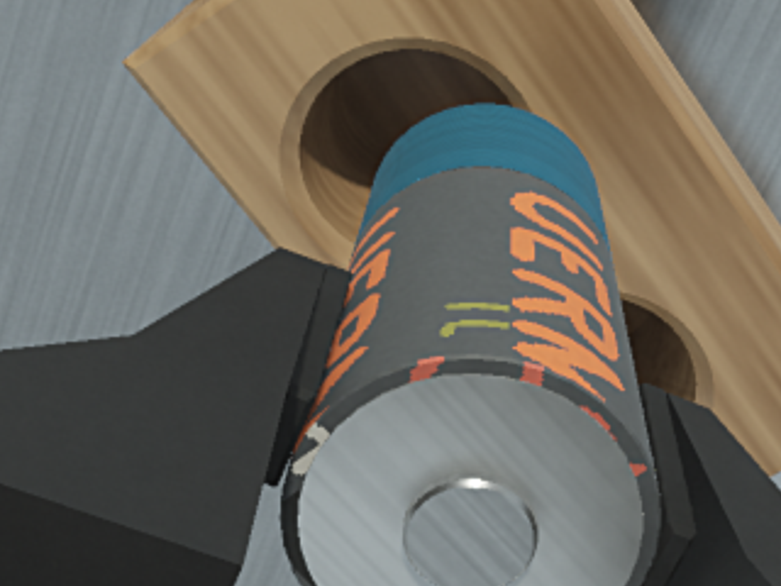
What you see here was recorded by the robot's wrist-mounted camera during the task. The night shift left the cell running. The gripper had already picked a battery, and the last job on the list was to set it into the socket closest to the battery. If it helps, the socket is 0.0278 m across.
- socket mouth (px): (411, 164)
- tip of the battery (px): (485, 211)
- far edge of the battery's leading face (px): (469, 312)
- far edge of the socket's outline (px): (397, 267)
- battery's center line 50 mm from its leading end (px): (470, 526)
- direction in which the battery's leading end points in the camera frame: [-0.01, -0.27, 0.96]

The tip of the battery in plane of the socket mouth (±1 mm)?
no
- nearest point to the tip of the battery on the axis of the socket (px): (404, 194)
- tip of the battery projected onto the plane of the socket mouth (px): (487, 180)

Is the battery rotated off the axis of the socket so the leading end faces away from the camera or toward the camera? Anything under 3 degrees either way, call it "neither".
neither

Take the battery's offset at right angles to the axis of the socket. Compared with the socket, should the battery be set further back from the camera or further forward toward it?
Further forward

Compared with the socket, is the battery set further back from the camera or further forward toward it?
Further back

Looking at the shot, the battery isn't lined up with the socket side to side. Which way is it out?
Right

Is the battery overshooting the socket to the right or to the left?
right
